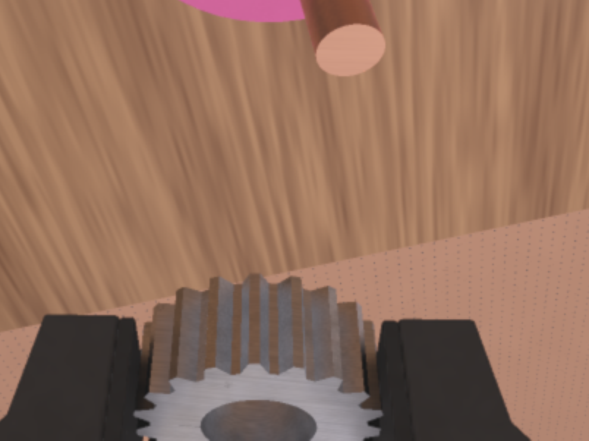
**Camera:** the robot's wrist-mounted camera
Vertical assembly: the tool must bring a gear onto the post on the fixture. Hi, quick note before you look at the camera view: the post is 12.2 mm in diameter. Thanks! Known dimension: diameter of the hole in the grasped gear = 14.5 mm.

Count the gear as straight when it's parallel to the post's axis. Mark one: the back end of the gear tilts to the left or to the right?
left

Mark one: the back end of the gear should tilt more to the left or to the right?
right
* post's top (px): (350, 50)
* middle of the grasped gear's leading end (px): (259, 339)
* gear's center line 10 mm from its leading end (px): (258, 413)
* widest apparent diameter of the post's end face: 71 px
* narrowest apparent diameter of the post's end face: 49 px
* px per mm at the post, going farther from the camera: 4.1
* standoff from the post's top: 47 mm
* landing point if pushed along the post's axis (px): (219, 87)
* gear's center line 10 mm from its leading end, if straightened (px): (270, 412)
